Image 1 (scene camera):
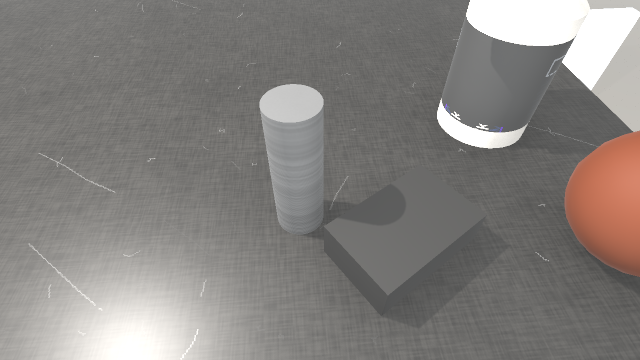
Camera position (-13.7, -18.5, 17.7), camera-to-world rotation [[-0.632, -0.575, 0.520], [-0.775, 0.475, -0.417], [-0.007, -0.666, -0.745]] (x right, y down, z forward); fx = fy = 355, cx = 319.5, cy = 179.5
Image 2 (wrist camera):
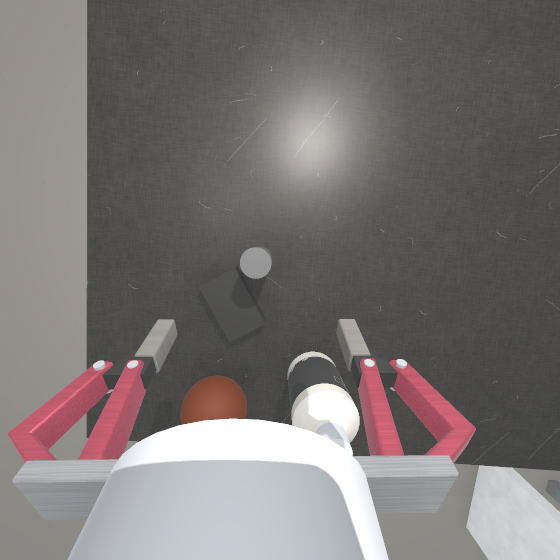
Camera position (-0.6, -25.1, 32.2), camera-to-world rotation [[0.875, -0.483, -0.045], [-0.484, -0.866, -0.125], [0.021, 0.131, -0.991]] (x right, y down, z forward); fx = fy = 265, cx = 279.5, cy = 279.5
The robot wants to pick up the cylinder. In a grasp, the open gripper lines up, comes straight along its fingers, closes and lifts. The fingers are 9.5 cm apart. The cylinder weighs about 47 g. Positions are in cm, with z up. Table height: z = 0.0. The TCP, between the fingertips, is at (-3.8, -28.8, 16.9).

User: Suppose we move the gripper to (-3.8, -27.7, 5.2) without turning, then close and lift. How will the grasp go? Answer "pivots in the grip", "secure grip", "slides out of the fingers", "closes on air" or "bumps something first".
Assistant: closes on air
